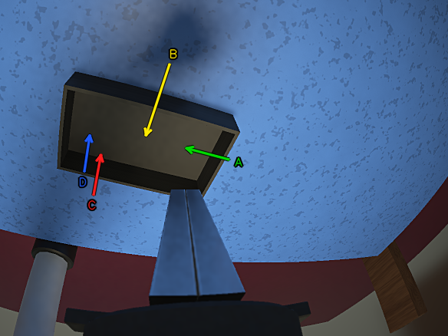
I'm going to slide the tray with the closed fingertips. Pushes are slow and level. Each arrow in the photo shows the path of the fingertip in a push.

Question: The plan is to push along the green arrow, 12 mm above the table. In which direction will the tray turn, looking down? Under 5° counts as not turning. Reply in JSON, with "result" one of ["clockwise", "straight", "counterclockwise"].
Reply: {"result": "straight"}
